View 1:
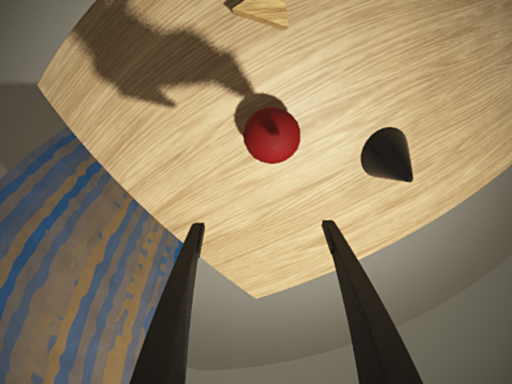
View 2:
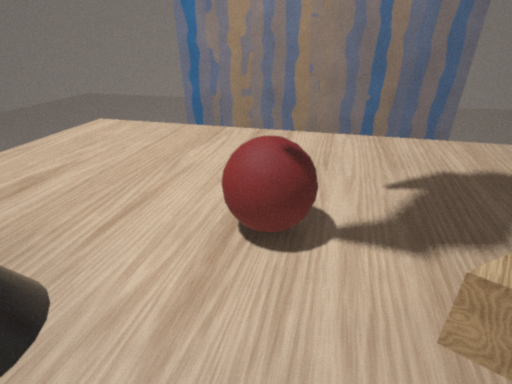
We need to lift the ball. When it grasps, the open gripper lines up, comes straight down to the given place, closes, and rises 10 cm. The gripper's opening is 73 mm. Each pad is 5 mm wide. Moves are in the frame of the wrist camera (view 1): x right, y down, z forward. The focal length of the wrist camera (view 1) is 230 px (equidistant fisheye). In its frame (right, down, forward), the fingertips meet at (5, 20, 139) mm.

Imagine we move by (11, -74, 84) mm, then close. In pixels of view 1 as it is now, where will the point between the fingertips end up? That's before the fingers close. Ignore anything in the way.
(272, 137)

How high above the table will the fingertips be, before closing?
34 mm

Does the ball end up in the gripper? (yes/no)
yes

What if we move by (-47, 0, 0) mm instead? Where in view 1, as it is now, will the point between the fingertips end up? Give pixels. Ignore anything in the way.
(189, 223)

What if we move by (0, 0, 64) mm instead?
(261, 214)
